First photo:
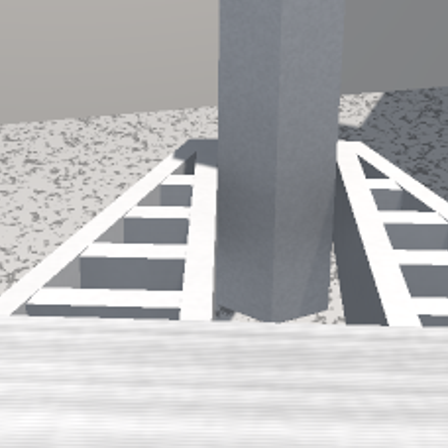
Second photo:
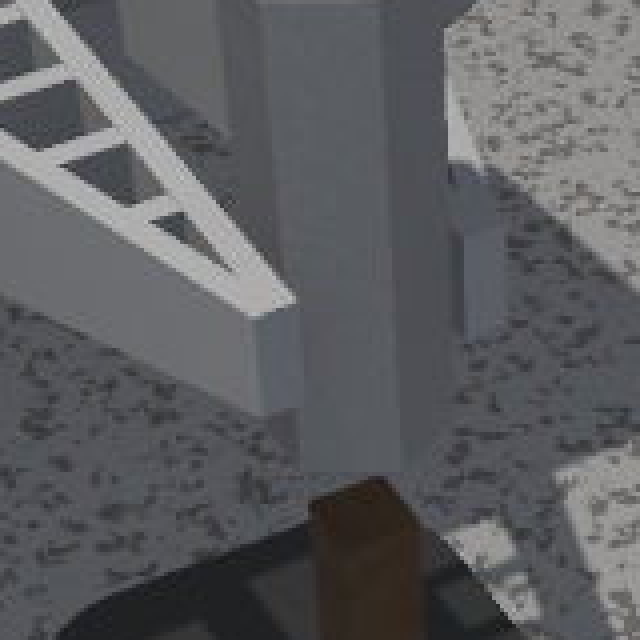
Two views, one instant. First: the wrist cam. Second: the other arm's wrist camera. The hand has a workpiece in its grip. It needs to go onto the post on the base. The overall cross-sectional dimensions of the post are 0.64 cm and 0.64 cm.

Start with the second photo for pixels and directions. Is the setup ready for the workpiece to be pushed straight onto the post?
Yes. It's lined up and straight, so guide it straight on.
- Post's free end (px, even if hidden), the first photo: (270, 354)
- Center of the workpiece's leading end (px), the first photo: (272, 291)
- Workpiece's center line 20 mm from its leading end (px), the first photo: (277, 125)
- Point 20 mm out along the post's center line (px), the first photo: (275, 197)
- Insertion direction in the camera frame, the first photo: [0.01, 0.94, 0.33]
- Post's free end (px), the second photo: (363, 512)
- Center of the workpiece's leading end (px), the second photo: (357, 422)
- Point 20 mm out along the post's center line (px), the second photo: (349, 291)
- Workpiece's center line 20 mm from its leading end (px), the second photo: (341, 184)
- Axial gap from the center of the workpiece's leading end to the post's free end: 8.4 mm
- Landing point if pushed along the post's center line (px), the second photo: (363, 510)
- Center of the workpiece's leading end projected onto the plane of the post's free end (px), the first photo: (270, 355)
